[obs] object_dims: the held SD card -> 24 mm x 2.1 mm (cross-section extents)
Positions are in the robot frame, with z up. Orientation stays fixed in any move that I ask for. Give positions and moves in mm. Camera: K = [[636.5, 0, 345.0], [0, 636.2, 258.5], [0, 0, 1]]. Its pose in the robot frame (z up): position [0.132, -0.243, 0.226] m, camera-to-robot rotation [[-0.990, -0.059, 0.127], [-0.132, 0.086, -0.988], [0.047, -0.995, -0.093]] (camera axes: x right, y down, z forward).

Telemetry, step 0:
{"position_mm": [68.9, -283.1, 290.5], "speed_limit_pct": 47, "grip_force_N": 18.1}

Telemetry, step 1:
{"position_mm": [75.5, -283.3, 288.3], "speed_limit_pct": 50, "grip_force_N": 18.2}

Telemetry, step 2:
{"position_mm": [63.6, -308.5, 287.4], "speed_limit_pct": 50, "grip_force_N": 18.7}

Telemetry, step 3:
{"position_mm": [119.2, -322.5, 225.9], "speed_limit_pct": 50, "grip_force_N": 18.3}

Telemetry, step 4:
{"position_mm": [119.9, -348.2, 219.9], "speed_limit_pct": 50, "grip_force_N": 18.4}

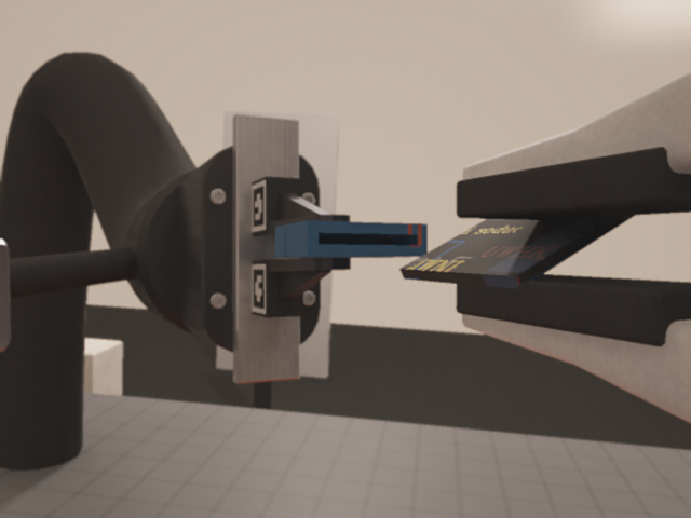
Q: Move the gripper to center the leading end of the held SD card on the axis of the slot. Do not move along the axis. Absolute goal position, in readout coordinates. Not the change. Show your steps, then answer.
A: Now at [119.9, -348.2, 219.9]
Move by [3.7, 2.0, 2.0]
x: 119.9 + 3.7 = 123.6
y: -348.2 + 2.0 = -346.2
z: 219.9 + 2.0 = 221.9
=> [123.6, -346.2, 221.9]
